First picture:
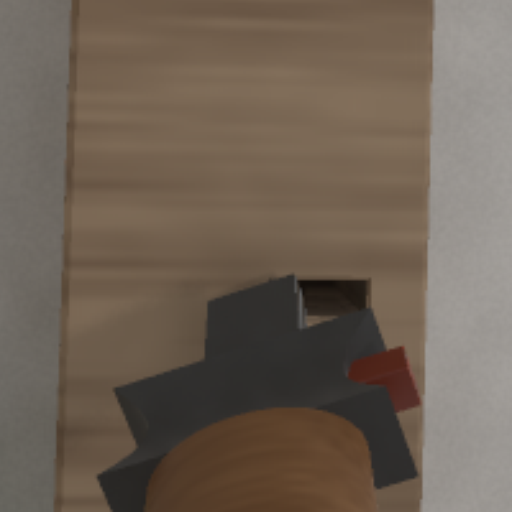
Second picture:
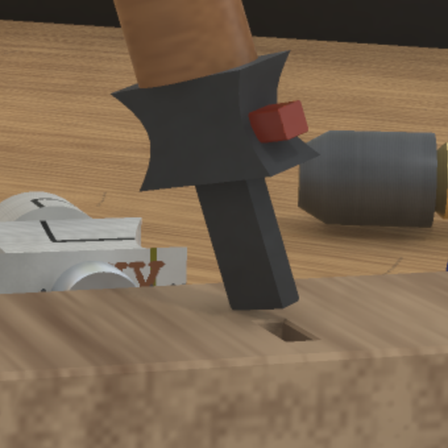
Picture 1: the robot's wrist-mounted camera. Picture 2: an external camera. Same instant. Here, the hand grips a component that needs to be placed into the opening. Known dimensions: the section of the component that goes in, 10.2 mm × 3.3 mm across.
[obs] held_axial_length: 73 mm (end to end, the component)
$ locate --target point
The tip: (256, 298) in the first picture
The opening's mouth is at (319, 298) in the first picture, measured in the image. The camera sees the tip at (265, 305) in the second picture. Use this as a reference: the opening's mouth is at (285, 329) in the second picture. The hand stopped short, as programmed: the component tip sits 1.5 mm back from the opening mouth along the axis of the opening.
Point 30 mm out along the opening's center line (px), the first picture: (382, 363)

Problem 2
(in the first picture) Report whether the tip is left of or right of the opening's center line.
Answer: Left

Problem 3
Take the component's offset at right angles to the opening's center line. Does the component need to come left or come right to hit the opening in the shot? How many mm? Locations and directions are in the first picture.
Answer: Right, 7 mm
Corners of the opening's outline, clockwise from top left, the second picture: (254, 320), (283, 319), (317, 339), (287, 341)

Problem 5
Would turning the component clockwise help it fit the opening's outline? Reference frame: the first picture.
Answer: Yes.

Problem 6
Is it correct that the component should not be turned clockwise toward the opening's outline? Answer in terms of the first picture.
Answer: No
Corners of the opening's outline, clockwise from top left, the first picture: (272, 280), (367, 280), (367, 317), (270, 317)
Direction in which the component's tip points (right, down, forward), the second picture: [0.30, 0.95, 0.12]
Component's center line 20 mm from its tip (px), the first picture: (257, 395)
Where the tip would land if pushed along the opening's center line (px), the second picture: (265, 316)
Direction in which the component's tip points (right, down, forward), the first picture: [0.00, -0.24, 0.97]
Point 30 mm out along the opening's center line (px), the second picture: (294, 104)
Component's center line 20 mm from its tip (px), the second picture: (224, 166)

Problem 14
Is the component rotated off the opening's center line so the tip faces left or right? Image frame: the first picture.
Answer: Right

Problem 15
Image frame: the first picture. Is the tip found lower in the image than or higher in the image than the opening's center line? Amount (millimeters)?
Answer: 0 mm

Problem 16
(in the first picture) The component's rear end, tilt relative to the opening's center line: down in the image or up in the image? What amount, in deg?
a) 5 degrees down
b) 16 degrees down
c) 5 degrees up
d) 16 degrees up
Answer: b

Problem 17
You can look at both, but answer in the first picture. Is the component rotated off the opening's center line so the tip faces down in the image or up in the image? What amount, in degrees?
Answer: 16 degrees up
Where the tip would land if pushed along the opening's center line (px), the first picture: (254, 296)
